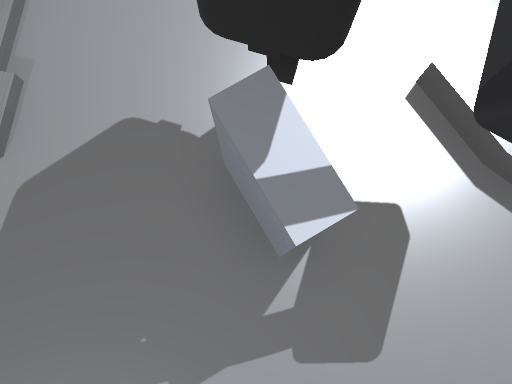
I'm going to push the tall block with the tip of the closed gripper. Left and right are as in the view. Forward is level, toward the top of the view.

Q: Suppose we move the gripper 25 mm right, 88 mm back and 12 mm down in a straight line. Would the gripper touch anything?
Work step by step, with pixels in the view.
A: Path of the gripper's tip: [281, 74] to [326, 229]
Height above the table: 35 mm to 22 mm
After 45 mm, a finger hits the tall block at [297, 111].
Answer: Yes.
